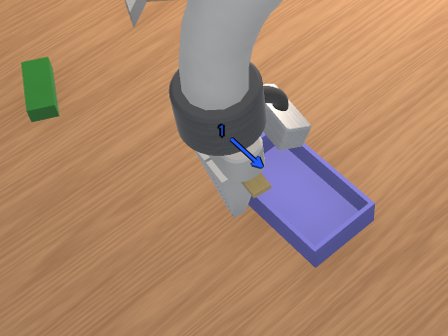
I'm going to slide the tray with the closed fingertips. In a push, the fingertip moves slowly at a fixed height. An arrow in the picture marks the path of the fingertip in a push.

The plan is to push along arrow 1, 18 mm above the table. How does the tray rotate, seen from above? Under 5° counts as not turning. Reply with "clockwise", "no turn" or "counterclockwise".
no turn
